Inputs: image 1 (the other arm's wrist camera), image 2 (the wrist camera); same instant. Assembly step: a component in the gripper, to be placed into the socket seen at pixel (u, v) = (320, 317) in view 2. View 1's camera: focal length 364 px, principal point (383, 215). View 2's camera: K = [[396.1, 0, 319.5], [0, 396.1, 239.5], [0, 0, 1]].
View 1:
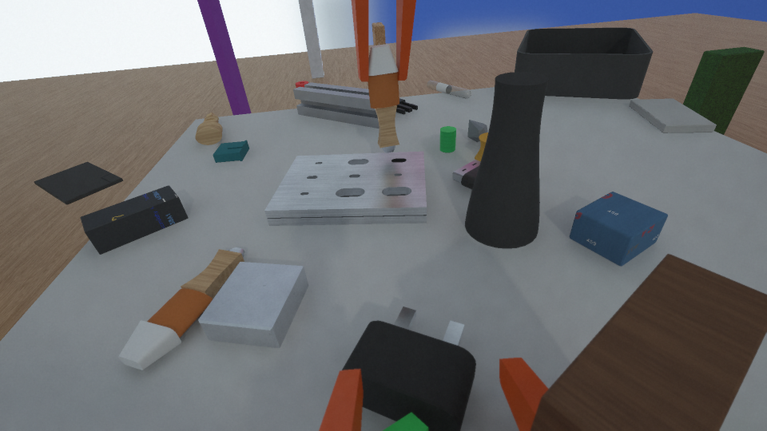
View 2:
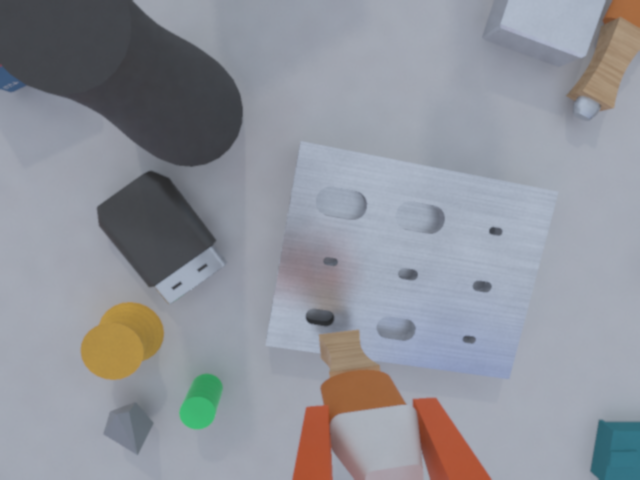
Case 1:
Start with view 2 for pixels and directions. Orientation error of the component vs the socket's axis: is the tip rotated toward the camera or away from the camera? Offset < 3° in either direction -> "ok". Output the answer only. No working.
ok
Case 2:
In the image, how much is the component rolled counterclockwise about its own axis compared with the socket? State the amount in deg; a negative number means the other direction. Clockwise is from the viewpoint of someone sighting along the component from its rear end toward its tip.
15.3
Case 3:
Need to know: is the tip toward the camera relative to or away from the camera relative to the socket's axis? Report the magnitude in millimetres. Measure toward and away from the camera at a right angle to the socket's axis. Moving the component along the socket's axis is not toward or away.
away, 8 mm
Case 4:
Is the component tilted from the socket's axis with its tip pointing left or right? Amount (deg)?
left, 1.4°
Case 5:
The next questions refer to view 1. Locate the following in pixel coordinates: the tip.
(389, 151)
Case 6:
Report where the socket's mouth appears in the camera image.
(398, 160)
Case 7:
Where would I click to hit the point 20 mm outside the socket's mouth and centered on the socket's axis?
(397, 136)
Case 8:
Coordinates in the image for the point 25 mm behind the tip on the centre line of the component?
(386, 121)
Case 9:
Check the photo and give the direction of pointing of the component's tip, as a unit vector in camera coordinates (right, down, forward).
[0.09, 0.81, 0.58]
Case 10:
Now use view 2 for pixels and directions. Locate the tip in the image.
(337, 337)
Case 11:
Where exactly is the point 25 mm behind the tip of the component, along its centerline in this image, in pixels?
(348, 365)
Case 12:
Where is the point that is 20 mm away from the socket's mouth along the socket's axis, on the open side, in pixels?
(324, 336)
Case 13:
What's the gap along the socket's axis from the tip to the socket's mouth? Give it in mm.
6 mm
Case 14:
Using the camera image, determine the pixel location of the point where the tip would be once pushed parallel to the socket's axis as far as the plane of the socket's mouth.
(335, 332)
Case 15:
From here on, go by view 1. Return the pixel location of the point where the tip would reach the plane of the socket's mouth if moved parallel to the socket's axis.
(389, 157)
